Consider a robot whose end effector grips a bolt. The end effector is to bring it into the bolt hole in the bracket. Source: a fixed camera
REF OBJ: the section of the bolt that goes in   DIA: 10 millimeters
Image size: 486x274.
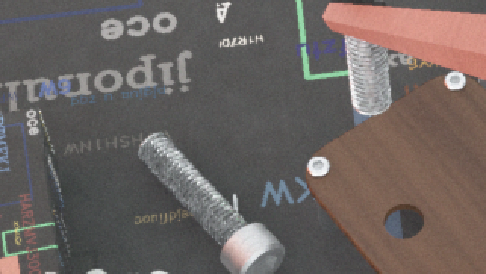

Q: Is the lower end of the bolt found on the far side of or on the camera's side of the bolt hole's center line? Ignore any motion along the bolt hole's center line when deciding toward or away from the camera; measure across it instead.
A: Camera's side
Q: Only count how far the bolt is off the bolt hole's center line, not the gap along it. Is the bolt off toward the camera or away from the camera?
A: toward the camera
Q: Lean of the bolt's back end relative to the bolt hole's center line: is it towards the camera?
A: No
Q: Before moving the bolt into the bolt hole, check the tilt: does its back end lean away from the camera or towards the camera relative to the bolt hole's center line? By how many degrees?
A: Away, 10.6°
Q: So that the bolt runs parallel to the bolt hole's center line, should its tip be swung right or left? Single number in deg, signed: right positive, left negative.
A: 1.5
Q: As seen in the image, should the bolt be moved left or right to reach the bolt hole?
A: Right
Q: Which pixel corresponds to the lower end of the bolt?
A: [371, 102]
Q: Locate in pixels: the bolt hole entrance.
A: [403, 221]
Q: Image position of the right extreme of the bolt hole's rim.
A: [424, 218]
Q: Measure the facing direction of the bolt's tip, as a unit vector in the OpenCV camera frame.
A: [-0.01, 0.68, 0.73]
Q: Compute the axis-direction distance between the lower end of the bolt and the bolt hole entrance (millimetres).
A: 60.6 mm
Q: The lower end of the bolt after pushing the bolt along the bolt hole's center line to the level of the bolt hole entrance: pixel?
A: [389, 226]
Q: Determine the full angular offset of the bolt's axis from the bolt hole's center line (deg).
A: 10.8°
